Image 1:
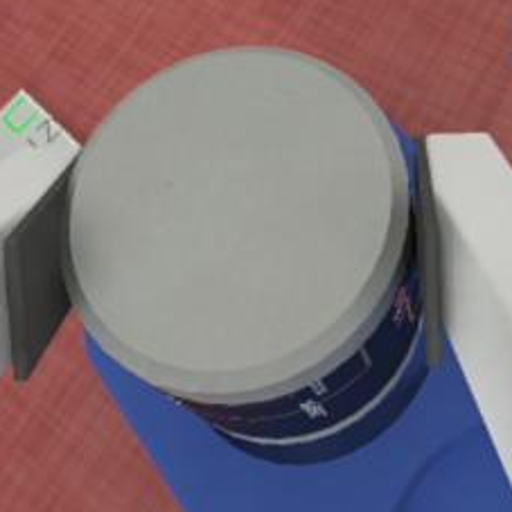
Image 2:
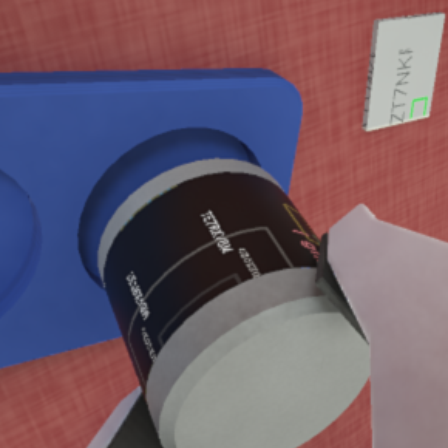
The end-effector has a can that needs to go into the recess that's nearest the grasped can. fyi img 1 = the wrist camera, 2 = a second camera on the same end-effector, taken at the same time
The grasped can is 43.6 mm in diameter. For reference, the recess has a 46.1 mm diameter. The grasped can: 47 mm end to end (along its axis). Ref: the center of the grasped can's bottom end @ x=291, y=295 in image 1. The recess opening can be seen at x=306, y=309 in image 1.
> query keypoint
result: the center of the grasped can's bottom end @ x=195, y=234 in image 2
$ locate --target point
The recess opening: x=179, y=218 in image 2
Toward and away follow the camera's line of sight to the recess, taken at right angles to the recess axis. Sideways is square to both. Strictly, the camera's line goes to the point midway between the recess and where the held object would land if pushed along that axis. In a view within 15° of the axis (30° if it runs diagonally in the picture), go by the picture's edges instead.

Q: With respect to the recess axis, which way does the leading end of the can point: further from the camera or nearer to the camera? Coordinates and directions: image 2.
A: Nearer

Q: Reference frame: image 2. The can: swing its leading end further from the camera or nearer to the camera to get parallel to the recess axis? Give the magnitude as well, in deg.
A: 3° further

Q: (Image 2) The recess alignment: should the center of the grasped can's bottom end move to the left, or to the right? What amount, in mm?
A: 0.4 mm left

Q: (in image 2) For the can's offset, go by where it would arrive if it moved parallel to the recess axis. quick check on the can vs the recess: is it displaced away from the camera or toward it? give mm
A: away from the camera, 0.7 mm

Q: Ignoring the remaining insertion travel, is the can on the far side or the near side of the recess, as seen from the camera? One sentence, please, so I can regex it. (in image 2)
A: It is on the far side.

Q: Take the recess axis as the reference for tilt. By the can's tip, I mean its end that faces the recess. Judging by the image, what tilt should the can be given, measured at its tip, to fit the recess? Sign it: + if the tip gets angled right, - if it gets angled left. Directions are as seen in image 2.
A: -9°

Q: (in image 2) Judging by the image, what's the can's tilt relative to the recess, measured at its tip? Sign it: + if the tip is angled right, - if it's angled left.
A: 9°

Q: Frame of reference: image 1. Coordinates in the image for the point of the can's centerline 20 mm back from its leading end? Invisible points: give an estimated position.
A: x=269, y=260

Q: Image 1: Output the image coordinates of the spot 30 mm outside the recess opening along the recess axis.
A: x=242, y=263

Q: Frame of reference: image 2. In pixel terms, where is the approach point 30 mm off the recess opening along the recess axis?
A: x=241, y=289

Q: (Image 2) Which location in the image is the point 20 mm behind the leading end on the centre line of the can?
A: x=227, y=294

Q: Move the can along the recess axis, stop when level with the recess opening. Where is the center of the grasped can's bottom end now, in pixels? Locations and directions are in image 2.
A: x=182, y=218

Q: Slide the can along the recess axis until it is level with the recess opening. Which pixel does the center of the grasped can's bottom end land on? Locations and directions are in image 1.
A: x=305, y=305

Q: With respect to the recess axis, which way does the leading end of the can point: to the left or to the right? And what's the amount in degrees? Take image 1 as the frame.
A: 9° left

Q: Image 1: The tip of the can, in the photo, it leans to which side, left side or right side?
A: left

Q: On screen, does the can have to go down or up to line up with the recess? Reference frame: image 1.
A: Down

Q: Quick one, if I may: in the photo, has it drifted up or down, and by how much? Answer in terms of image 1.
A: Up, 0.7 mm

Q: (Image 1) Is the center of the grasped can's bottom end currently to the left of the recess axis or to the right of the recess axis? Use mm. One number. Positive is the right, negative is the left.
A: -0.3
